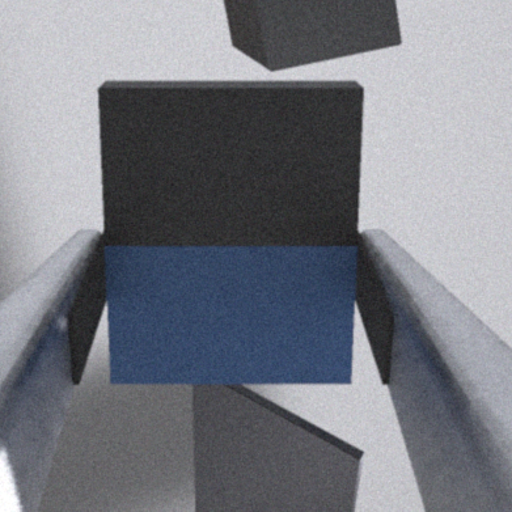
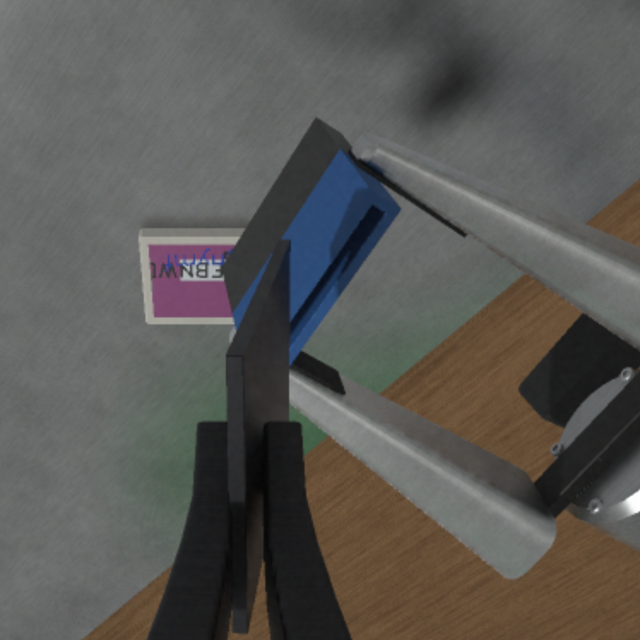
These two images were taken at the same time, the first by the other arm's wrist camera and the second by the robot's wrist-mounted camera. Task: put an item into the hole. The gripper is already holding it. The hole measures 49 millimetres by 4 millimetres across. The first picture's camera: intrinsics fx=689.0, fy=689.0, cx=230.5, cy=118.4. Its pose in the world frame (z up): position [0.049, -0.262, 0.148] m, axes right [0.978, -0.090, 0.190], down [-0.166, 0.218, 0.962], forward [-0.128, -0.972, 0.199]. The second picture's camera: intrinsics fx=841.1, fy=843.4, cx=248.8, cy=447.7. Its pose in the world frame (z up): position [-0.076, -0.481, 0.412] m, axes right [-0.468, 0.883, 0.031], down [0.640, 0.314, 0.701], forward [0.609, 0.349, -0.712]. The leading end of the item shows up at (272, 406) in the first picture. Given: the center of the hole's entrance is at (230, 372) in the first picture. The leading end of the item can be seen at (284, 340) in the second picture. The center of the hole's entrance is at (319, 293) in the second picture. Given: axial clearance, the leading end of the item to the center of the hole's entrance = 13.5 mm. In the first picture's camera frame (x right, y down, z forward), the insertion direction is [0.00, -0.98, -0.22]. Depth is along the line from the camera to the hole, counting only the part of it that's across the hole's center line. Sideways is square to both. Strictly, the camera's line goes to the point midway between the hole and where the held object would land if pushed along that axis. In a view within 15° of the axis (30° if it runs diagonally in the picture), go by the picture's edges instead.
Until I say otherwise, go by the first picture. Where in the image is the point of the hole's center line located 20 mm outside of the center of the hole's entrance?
(230, 446)
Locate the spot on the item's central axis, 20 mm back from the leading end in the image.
(269, 457)
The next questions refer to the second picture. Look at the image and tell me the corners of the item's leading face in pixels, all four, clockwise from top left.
(279, 239), (290, 239), (288, 432), (278, 432)
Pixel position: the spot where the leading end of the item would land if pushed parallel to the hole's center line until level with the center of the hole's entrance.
(275, 315)
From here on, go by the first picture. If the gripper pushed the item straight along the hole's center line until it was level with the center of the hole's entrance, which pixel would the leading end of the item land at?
(273, 357)
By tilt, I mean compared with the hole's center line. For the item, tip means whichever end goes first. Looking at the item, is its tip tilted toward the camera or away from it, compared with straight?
toward
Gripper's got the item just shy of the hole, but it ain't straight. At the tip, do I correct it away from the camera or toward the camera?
Away
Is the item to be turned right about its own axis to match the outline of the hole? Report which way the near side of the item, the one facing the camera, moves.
Yes
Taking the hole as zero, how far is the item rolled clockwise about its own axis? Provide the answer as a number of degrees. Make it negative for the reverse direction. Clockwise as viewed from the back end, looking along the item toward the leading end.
-33
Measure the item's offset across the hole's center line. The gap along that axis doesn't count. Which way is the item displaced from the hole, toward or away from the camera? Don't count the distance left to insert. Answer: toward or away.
away
